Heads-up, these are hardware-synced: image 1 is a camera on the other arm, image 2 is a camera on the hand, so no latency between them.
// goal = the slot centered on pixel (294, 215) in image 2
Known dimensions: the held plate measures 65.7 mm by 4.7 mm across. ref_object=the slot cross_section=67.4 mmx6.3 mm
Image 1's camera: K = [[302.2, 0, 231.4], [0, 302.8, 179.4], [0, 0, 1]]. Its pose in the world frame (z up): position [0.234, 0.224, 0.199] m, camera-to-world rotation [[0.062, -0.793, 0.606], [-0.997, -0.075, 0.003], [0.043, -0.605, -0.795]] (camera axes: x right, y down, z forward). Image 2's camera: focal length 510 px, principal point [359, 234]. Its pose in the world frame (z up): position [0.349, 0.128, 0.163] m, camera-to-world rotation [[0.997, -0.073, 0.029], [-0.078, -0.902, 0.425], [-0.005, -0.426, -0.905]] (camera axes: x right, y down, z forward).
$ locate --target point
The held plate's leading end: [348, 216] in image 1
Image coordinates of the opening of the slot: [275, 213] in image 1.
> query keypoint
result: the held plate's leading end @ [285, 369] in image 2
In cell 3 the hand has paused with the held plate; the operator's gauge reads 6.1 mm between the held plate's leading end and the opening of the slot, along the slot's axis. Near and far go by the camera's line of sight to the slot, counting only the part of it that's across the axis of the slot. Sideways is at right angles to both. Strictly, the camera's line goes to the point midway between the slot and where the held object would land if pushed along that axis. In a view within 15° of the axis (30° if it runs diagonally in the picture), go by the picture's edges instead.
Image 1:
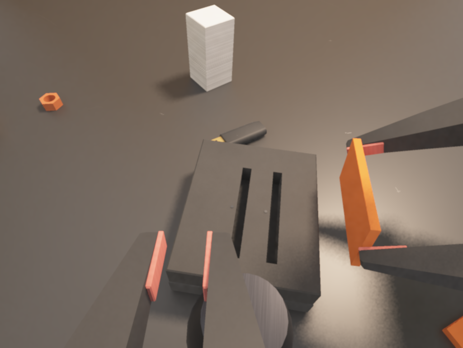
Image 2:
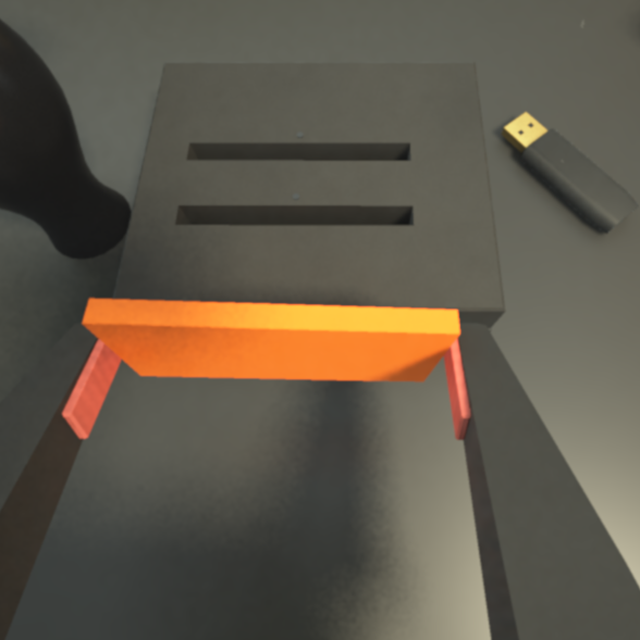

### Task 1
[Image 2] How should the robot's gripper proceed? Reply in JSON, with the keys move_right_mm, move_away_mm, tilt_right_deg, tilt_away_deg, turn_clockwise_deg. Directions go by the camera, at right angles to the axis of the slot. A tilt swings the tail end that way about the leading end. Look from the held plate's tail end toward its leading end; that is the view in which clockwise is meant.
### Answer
{"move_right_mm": 16.0, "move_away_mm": 41.2, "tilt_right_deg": -6, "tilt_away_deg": -3, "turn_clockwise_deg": 0}
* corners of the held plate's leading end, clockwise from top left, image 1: [339, 177], [346, 178], [359, 266], [350, 265]
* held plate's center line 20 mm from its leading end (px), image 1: [357, 196]
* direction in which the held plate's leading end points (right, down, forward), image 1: [0.03, 0.68, 0.73]
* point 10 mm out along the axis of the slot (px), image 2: [290, 198]
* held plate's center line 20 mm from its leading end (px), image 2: [281, 342]
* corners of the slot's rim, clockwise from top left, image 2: [178, 205], [413, 205], [413, 225], [174, 225]
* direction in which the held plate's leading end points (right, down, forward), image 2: [-0.08, 0.50, 0.86]
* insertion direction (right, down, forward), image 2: [0.00, 0.43, 0.90]
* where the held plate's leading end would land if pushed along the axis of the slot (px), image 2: [289, 373]
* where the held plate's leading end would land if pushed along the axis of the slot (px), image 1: [344, 221]
